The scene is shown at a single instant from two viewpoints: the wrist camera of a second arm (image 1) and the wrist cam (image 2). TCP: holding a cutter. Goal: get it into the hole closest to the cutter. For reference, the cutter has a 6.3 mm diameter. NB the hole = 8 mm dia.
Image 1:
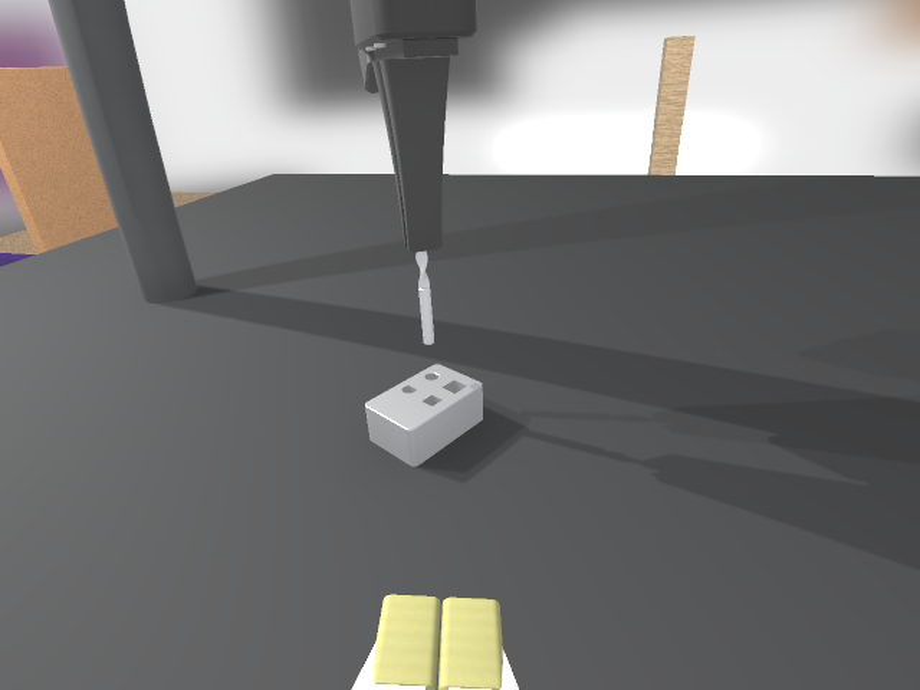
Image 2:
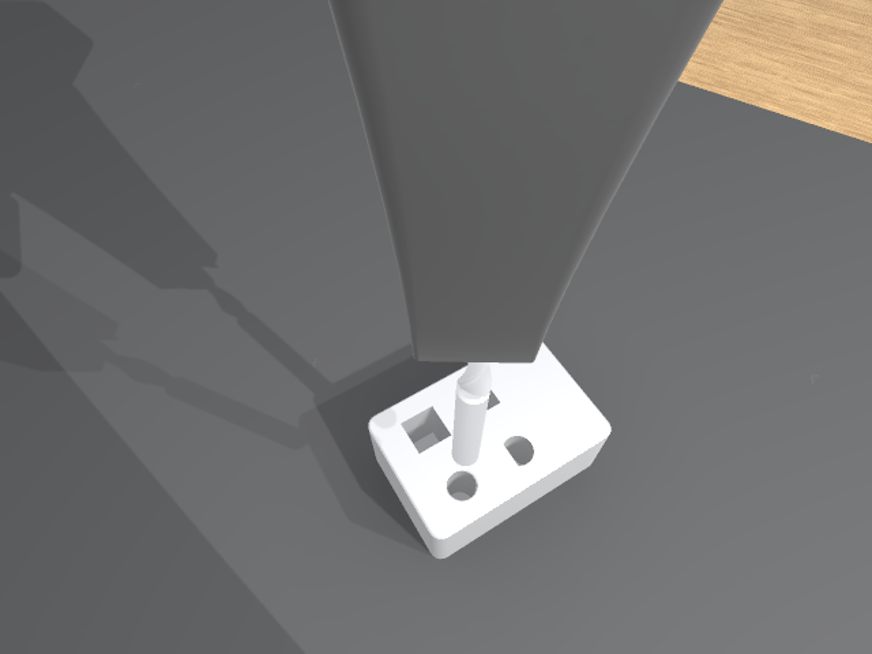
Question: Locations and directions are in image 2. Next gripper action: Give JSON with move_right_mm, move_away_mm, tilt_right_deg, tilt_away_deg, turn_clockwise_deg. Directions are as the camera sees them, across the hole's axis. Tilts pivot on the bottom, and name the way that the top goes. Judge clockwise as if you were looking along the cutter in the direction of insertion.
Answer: {"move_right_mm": -0.2, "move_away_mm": 0.0, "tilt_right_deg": 0, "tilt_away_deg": 0, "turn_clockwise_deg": 0}
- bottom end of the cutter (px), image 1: (429, 343)
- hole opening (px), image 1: (431, 376)
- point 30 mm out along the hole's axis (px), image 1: (428, 331)
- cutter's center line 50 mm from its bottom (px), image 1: (421, 260)
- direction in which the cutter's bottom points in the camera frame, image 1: [0.05, 0.88, 0.47]
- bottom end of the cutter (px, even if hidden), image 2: (465, 454)
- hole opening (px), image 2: (461, 484)
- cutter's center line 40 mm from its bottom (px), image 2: (475, 373)
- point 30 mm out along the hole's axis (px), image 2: (465, 442)
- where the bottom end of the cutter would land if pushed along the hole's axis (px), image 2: (462, 484)
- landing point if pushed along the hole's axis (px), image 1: (431, 376)

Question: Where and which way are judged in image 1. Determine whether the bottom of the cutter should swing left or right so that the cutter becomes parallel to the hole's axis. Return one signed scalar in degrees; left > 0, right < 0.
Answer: 1
